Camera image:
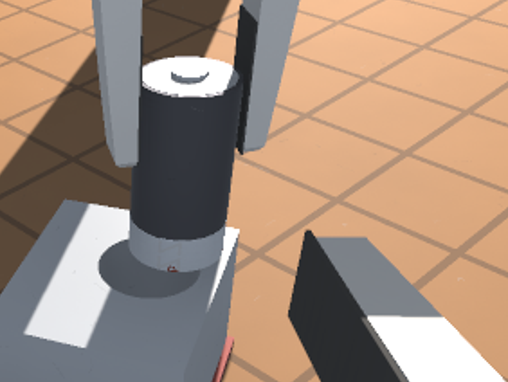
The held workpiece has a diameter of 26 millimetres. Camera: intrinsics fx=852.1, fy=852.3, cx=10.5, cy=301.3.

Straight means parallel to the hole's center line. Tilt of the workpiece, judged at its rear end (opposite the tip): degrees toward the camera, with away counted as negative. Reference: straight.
-3°
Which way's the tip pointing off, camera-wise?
Toward the camera.
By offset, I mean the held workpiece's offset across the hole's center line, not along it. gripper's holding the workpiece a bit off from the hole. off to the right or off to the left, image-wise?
to the right
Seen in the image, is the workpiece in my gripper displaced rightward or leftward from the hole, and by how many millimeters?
Rightward, 6.9 mm
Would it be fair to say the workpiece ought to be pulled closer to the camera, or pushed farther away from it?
pulled
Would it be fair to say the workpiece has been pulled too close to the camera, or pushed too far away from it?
pushed
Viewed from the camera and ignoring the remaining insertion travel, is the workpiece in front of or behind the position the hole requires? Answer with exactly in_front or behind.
behind
